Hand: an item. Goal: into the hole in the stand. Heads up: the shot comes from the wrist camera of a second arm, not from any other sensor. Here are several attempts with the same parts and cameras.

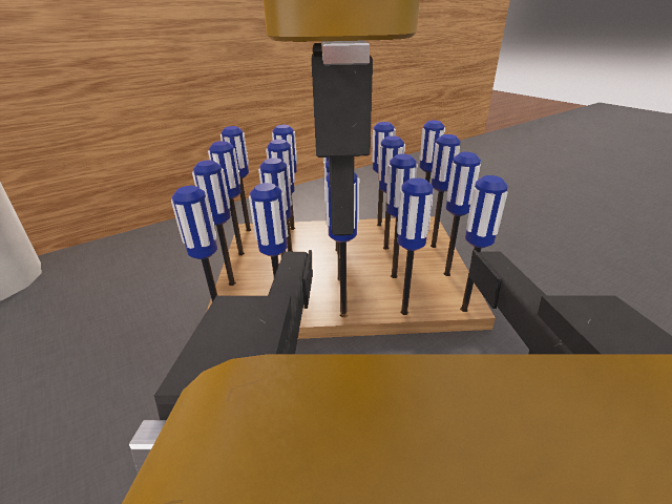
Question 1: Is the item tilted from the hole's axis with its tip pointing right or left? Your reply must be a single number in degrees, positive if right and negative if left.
0.0
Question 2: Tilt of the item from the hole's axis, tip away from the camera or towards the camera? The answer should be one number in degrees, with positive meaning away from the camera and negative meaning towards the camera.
-0.2
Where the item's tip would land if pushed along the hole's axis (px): [343, 315]
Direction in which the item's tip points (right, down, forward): [0.02, 0.84, 0.54]
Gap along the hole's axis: 2.3 mm

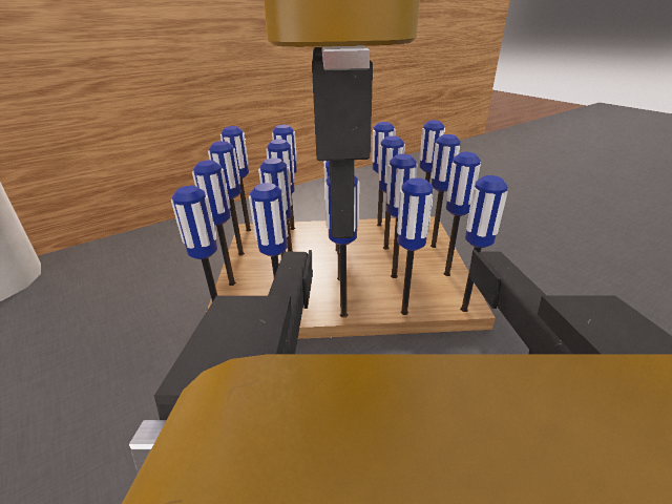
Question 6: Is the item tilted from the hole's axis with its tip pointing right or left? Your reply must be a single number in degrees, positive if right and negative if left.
0.0
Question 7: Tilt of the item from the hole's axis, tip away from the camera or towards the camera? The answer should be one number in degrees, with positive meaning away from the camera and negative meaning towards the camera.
0.0
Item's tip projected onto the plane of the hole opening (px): [343, 314]
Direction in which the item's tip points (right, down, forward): [0.02, 0.84, 0.54]
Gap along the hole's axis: 0.6 mm

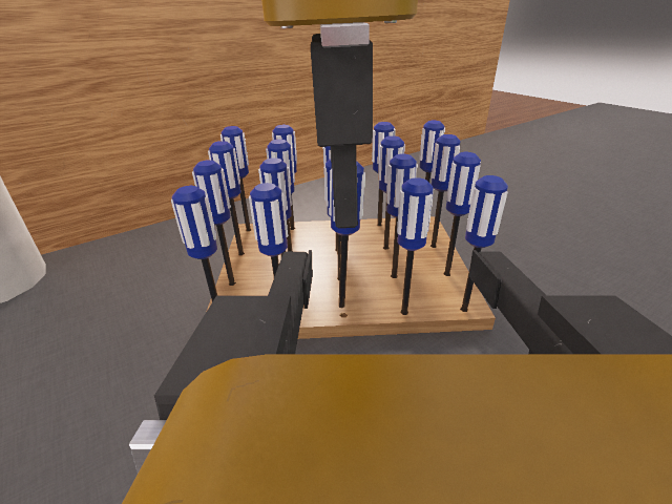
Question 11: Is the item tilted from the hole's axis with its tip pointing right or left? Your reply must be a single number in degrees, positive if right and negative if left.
-2.7
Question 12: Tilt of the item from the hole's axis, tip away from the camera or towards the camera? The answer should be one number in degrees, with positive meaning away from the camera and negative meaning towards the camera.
0.5
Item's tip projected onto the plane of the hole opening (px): [341, 314]
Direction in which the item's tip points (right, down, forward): [-0.03, 0.84, 0.55]
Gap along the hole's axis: 6.9 mm

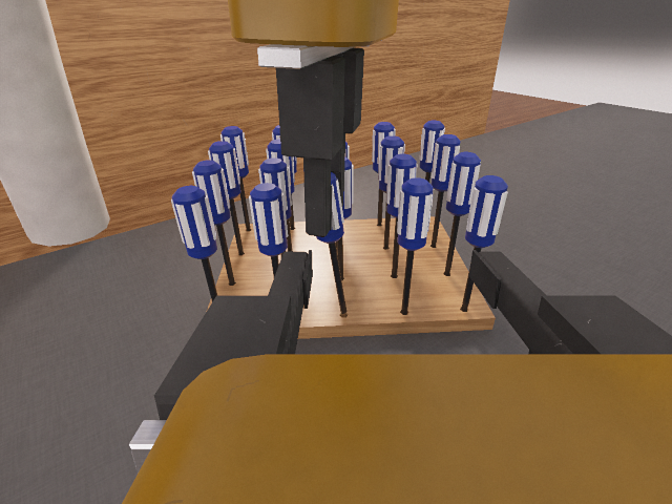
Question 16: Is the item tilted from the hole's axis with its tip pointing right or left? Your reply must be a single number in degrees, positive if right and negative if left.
7.0
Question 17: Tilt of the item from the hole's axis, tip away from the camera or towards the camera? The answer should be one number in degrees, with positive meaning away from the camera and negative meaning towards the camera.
-0.6
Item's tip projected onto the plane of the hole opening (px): [343, 313]
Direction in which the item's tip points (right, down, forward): [0.14, 0.84, 0.53]
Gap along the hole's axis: 1.1 mm

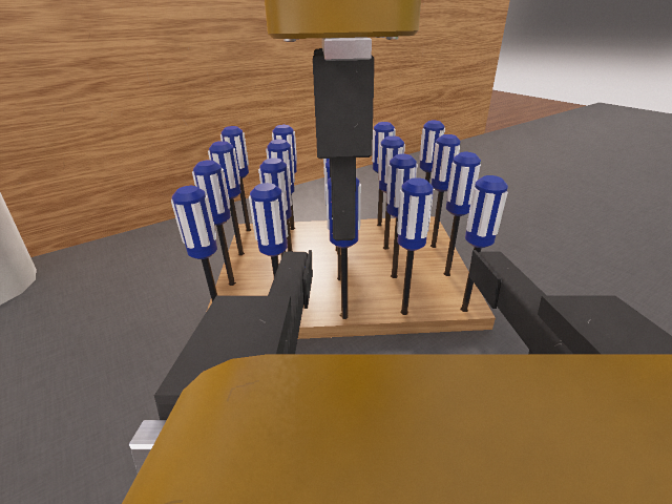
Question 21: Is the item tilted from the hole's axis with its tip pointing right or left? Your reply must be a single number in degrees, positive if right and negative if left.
0.0
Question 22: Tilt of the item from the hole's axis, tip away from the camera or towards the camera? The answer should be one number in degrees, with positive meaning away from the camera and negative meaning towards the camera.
0.0
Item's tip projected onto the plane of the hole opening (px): [344, 319]
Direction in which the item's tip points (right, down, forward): [0.02, 0.84, 0.54]
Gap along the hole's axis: 1.3 mm

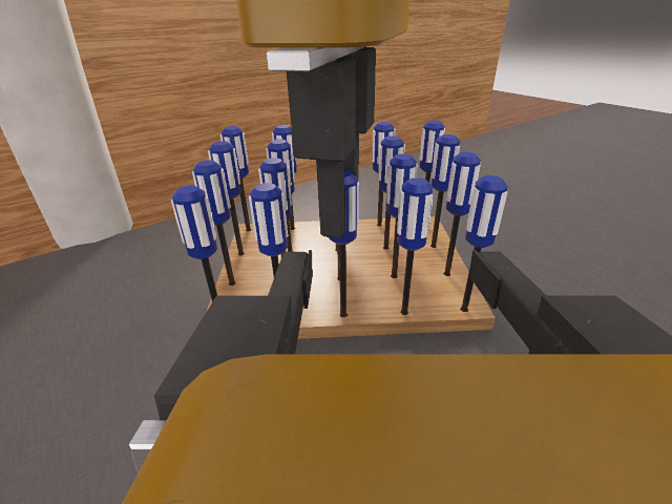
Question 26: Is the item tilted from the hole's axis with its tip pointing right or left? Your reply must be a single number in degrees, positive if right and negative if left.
0.0
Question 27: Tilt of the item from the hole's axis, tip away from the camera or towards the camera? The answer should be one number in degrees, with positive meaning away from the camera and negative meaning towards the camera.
-0.8
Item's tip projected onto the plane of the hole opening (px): [343, 314]
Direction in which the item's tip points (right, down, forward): [0.02, 0.85, 0.53]
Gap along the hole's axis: 0.2 mm

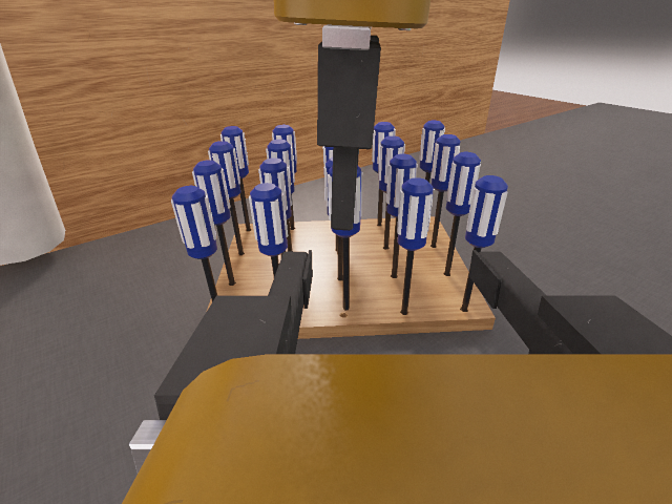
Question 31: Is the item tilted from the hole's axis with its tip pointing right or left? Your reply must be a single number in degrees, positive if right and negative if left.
0.0
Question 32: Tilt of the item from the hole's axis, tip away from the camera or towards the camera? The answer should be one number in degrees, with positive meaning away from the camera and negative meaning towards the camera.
0.0
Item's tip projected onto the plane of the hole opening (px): [346, 315]
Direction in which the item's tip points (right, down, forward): [0.02, 0.84, 0.54]
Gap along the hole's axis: 6.3 mm

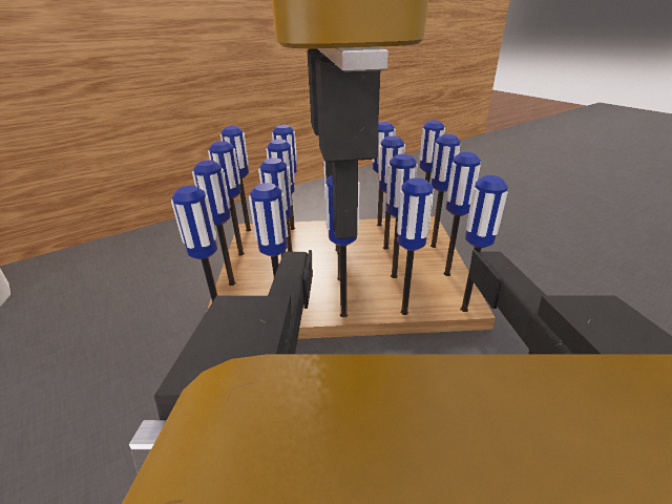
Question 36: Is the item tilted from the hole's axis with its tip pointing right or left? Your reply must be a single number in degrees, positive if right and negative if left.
0.0
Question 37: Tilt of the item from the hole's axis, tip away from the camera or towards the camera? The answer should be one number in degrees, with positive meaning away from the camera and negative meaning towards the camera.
0.0
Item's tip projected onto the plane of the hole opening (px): [343, 314]
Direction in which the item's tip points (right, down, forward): [0.02, 0.84, 0.54]
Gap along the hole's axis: 0.1 mm
